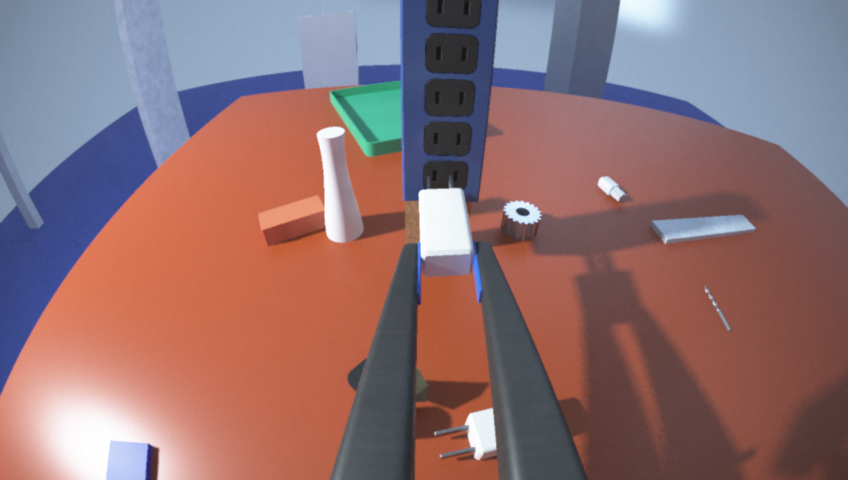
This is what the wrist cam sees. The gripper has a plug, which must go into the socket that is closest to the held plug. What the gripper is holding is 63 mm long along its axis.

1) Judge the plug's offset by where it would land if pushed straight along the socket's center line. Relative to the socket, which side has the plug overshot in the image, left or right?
Left

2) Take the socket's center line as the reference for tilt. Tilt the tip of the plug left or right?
Right

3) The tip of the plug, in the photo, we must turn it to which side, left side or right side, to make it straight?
right

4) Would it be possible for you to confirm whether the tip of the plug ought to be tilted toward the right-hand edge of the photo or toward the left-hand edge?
It ought to be tilted toward the right-hand edge.

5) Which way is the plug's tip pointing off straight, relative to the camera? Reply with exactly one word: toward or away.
toward

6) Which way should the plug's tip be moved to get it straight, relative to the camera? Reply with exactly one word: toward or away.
away

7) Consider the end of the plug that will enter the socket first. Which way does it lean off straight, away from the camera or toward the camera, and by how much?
Toward the camera, 6°
